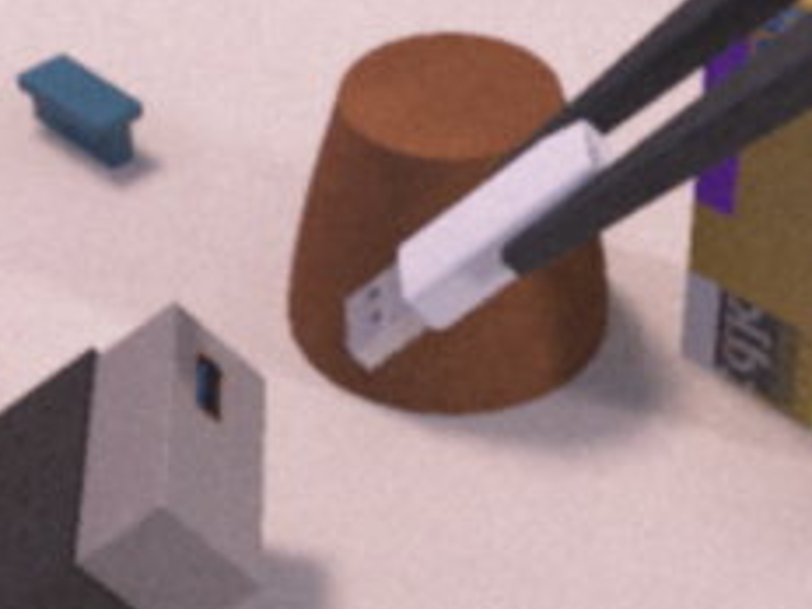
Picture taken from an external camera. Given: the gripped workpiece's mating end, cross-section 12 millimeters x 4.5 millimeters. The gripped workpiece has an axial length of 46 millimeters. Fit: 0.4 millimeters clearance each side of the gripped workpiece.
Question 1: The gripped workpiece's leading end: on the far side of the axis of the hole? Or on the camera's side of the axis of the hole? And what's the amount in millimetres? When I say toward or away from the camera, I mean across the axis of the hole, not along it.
5.4 mm to the camera's side
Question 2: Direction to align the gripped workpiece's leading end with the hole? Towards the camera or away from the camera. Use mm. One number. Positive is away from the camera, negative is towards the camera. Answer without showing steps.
5.4
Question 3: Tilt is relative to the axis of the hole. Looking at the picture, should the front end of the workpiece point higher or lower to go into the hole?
higher
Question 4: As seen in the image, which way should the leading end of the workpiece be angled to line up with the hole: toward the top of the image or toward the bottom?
top
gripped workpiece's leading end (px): (356, 335)
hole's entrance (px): (209, 386)
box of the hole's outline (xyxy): [195, 349, 221, 424]
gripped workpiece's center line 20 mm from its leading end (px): (460, 259)
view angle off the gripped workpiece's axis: 67°
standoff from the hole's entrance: 27.4 mm
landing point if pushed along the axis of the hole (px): (217, 429)
